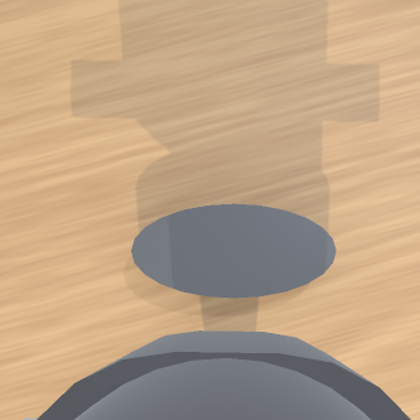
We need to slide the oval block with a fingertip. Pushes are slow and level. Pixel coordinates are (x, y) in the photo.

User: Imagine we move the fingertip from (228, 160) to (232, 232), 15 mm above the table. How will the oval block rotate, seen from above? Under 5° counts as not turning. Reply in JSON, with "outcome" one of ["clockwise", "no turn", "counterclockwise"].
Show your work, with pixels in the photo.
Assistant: In the photo, it goes mostly down.
The center of mass is at (233, 252).
The push's line passes through the center of mass.
Pushing down, through the center of mass, slides it with almost no turn.
Answer: {"outcome": "no turn"}
